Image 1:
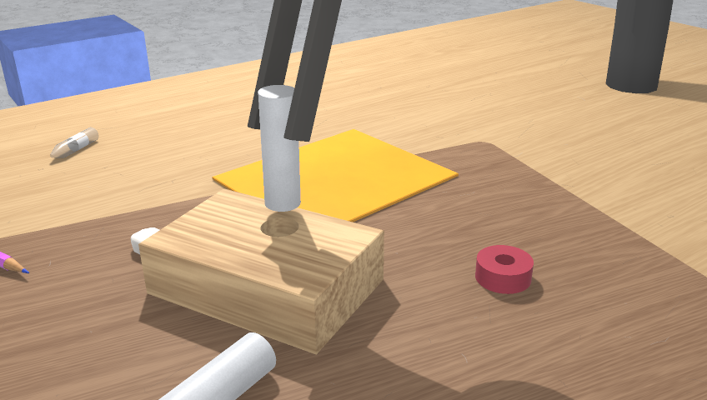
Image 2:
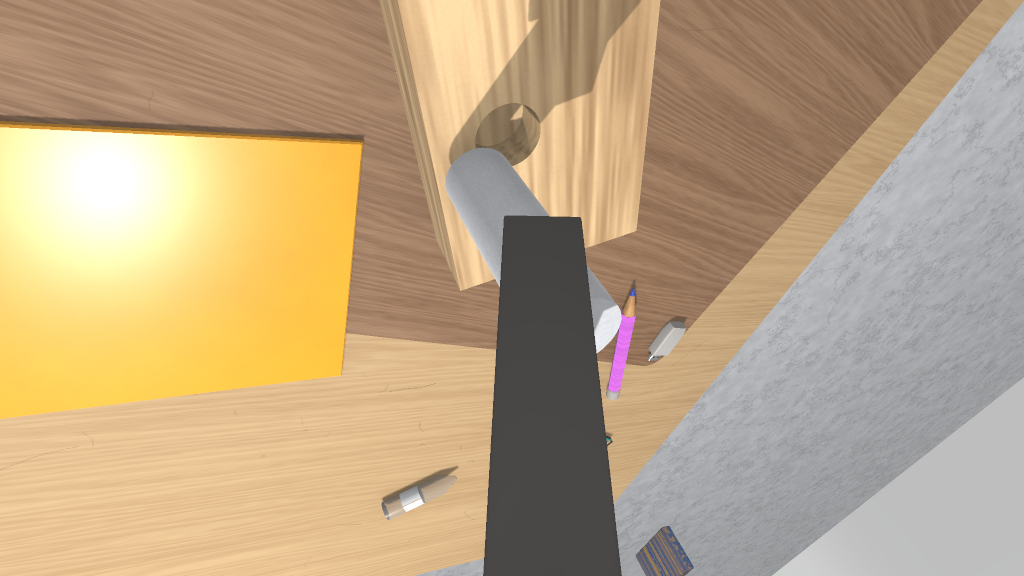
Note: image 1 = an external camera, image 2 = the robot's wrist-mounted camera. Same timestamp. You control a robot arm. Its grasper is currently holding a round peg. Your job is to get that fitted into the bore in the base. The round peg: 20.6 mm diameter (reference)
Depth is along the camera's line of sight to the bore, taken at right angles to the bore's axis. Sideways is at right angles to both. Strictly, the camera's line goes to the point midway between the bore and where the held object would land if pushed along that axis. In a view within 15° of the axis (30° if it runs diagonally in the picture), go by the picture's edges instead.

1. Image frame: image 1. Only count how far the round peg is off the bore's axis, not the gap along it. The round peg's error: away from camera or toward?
Away from the camera.

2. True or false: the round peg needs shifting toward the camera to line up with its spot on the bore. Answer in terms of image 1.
True

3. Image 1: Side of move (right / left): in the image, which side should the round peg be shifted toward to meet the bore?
Left

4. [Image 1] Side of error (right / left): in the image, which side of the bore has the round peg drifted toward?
Right

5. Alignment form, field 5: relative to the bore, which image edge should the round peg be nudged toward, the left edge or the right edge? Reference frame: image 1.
Left edge
